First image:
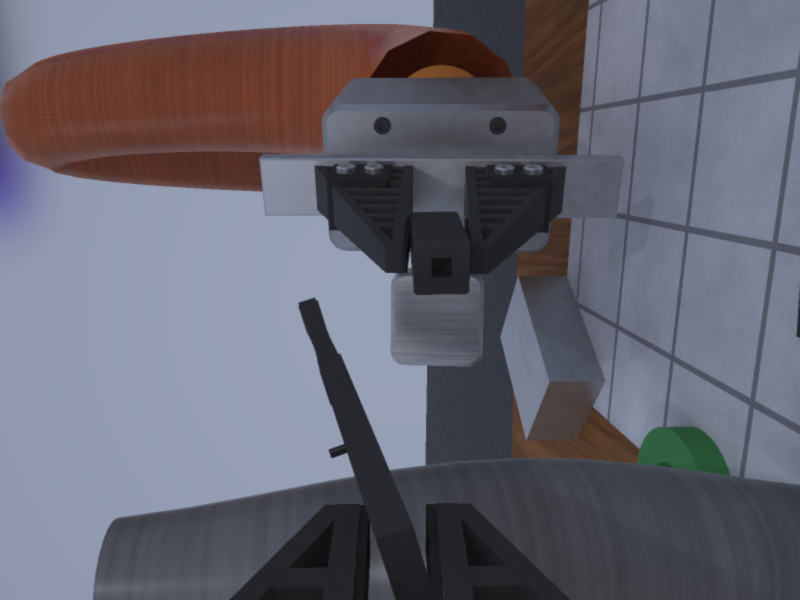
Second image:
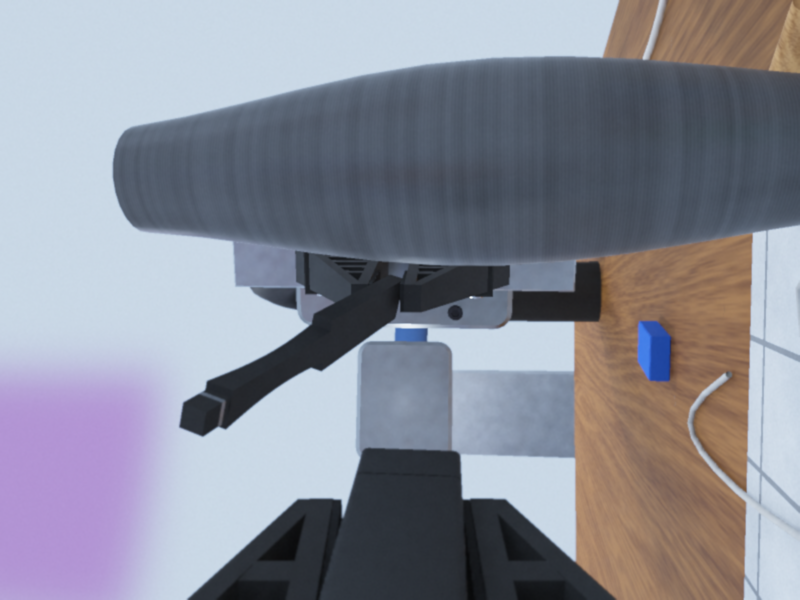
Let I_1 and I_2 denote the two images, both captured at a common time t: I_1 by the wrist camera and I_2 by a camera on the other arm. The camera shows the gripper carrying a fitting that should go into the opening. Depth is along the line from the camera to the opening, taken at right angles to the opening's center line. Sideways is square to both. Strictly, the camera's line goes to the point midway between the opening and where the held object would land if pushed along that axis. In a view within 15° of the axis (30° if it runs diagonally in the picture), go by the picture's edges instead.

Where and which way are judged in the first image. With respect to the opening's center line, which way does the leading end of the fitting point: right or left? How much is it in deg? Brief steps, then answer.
Leading end at (308, 307)
50 mm back along its center line: (348, 414)
If it were straight, that would be at (268, 421)
The difference has a component of 78.6 px right
At about 6.81 px/mm, that's 78.6 / 6.81 = 11.5 mm
Its tail end leans asin(11.5 / 50) = 13° that way, so its leading end points left
So: 13° left

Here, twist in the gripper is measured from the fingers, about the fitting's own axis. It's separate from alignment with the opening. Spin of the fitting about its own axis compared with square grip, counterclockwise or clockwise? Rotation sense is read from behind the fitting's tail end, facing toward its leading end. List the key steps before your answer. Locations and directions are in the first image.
Across its leading end, its midline runs from (300, 310) to (317, 304)
Square in the fingers, that would run from (300, 308) to (317, 306)
So it's rolled about 14° counterclockwise
So: Counterclockwise

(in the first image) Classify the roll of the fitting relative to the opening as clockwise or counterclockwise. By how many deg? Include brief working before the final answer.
Across its leading end, its midline runs from (300, 310) to (317, 304)
Matched to the opening, that would run from (300, 308) to (317, 306)
So it's rolled about 14° counterclockwise
So: 14° counterclockwise

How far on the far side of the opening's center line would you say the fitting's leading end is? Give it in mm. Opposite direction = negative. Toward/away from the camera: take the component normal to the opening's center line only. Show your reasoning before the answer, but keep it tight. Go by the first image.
Leading end at (308, 307), opening at (441, 267)
Gap along the axis ≈ 3.7 mm
Pushed straight in, it lands at (310, 301)
Its miss has a component of 45.4 px away from the camera
Scale that way ≈ 4.36 px/mm
Offset = 45.4 / 4.36 = 10.4 mm
So: 10.4

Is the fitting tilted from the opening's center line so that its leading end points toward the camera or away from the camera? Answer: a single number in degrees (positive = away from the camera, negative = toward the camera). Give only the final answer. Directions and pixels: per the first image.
2

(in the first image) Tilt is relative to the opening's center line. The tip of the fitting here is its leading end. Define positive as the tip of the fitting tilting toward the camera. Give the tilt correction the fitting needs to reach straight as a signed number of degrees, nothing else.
2
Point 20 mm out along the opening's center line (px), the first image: (448, 297)
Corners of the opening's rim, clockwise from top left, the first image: (431, 258), (451, 258), (451, 277), (431, 277)
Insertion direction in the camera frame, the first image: [-0.01, -0.33, 0.94]
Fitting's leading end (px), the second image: (192, 420)
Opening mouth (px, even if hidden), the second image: (410, 494)
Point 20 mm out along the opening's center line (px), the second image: (417, 431)
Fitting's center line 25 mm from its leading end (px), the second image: (280, 365)
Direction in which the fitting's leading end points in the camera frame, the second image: [-0.30, 0.20, -0.93]
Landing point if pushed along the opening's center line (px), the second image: (181, 431)

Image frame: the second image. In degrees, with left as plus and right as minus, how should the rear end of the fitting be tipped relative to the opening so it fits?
+12°

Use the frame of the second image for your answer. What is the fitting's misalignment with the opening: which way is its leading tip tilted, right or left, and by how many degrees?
Left, 12 degrees
